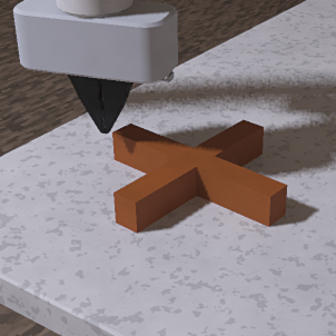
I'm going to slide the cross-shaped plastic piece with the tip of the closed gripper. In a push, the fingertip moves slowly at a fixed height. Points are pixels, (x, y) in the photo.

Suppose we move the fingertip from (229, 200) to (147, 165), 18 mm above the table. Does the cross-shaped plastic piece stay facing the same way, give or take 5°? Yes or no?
No
